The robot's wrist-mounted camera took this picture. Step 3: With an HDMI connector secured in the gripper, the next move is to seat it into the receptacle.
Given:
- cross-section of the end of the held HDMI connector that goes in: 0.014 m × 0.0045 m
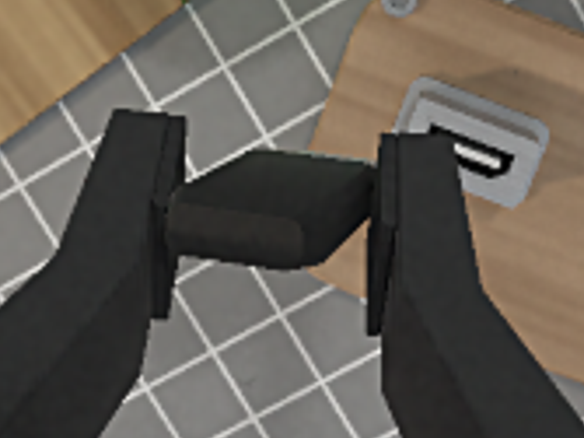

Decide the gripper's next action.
Tilt the HDMI connector's tail end 7.3 deg to the right and 2.5 deg toward the bottom of the picture, pivoting on its tip. Twist it 15.5 deg clockwise, as seen from its tail end. Shift the HDMI connector 18.6 mm to the right and 5.6 mm toward the bottom of the picture. Then guide it straight in.

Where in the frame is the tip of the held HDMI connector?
(326, 169)

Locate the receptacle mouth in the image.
(467, 153)

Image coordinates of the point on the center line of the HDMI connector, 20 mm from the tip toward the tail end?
(287, 198)

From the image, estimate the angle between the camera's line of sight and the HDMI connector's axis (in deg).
16.6

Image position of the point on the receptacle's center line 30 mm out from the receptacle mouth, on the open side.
(467, 197)

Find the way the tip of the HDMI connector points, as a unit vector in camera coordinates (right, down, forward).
[0.20, -0.12, 0.97]

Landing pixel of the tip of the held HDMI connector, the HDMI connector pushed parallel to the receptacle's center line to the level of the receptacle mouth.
(352, 117)

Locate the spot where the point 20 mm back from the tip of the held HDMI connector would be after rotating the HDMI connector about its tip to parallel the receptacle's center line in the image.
(308, 206)

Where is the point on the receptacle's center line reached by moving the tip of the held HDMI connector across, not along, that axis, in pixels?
(467, 213)
